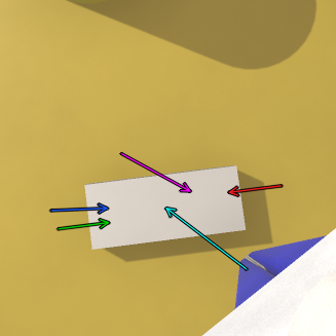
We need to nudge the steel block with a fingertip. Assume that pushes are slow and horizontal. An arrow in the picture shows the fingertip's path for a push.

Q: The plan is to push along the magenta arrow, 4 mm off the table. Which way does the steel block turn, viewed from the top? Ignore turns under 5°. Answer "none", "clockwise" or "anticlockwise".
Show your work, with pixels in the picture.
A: The push goes from [121, 153] to [189, 191].
In the picture, it goes mostly right.
The center of mass is at [163, 205].
The push's line passes above the center of mass.
Pushing right, above the center of mass, turns it clockwise.
Answer: clockwise
